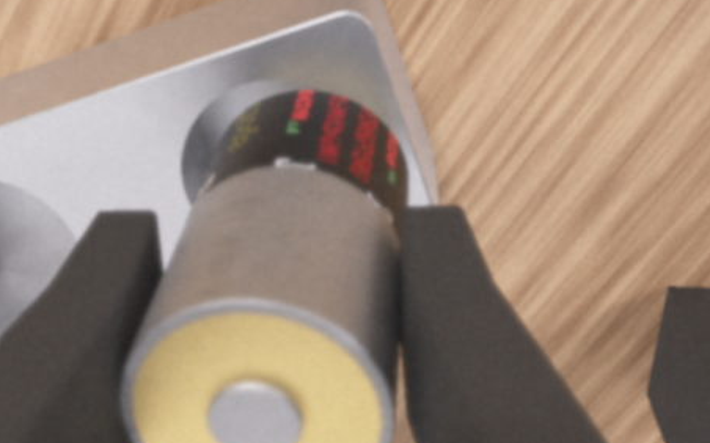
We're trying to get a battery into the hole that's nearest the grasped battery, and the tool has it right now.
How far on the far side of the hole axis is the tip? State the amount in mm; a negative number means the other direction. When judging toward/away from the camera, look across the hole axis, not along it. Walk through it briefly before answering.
Tip at [310, 181], hole at [279, 174]
Gap along the axis ≈ 10.1 mm
Pushed straight in, it lands at [313, 156]
Its miss has a component of 22.7 px closer to the camera
Scale that way ≈ 5.17 px/mm
Offset = 22.7 / 5.17 = 4.4 mm
=> -4.4

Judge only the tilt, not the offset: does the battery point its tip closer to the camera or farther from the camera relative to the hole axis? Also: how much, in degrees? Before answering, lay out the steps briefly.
If it were straight, the battery would be seen about 26° from end-on
It's seen about 28° from end-on
Its rear end leans 28 - 26 = 2° farther from the camera, so its tip points closer to the camera
=> Closer, 2°

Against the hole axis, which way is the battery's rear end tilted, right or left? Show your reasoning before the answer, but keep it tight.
Tip at [310, 181]
50 mm back along its center line: [268, 361]
If it were straight, that would be at [289, 352]
The difference has a component of 19.3 px left
At about 7.89 px/mm, that's 19.3 / 7.89 = 2.4 mm
Its rear end leans asin(2.4 / 50) = 3° that way, so its tip points right
=> Left

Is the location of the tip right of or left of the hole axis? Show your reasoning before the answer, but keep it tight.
Tip at [310, 181], hole at [279, 174]
Gap along the axis ≈ 10.1 mm
Pushed straight in, it lands at [313, 156]
Its miss has a component of 31.5 px right
Scale that way ≈ 5.68 px/mm
Offset = 31.5 / 5.68 = 5.5 mm
=> Right

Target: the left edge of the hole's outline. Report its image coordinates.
[181, 158]

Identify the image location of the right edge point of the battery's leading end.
[407, 199]

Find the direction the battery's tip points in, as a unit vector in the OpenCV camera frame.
[0.10, -0.53, 0.84]

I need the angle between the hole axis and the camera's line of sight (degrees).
26°

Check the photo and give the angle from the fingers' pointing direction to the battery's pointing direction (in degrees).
5°

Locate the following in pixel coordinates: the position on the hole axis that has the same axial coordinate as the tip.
[274, 199]
